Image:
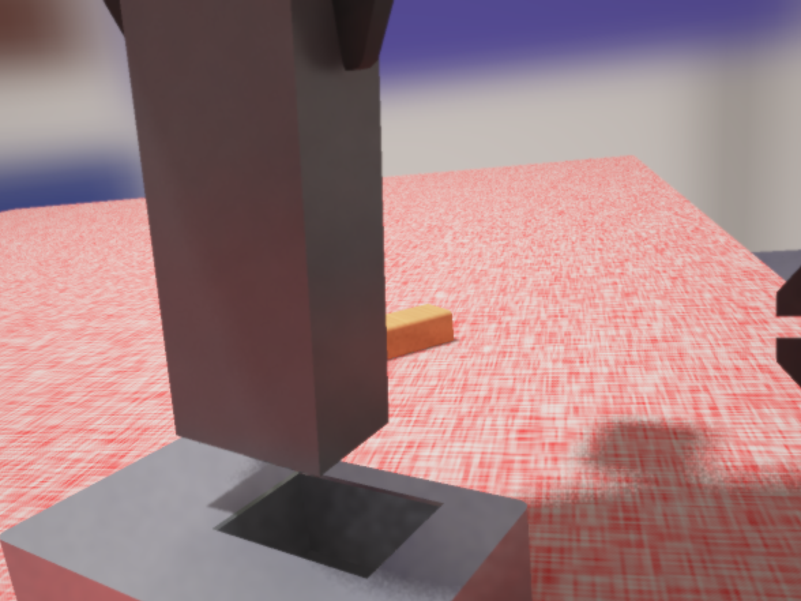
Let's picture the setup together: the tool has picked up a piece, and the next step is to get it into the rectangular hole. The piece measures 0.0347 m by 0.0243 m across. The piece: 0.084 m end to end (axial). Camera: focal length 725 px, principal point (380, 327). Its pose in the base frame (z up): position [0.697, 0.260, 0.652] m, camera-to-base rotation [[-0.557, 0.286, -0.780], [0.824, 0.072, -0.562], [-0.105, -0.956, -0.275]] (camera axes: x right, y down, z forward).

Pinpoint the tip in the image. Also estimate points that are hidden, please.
(283, 432)
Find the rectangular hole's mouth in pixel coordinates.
(327, 516)
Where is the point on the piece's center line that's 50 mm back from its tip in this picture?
(264, 179)
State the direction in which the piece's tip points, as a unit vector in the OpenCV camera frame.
[0.03, 0.95, 0.31]
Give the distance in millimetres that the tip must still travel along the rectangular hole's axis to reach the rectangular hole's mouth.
13.7 mm
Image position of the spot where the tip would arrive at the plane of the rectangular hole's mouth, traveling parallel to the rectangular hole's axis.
(293, 493)
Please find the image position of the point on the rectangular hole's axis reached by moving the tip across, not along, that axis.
(318, 451)
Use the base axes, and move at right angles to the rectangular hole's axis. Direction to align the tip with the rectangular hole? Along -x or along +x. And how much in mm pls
+x, 3.9 mm
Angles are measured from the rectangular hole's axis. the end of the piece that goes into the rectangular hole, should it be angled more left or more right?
right
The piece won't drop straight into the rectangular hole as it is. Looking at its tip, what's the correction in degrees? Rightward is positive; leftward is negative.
+4°
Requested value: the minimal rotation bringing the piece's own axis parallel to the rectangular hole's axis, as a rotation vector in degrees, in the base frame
[5, 1, 0]
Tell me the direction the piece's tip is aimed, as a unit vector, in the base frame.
[0.01, -0.08, -1.00]
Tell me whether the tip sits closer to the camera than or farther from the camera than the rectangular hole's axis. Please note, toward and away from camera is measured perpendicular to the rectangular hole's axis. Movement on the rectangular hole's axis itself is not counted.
farther
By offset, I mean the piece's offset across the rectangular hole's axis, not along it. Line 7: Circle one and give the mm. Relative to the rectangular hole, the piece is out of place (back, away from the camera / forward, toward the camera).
Back, away from the camera, 11.2 mm
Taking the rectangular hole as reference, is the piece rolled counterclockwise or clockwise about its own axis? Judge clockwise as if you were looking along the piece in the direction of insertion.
counterclockwise
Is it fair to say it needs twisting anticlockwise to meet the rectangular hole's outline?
No
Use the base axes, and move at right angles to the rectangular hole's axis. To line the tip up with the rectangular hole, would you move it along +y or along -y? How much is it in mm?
+y, 12.1 mm
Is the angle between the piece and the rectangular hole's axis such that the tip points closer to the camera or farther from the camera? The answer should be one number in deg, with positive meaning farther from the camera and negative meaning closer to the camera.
3
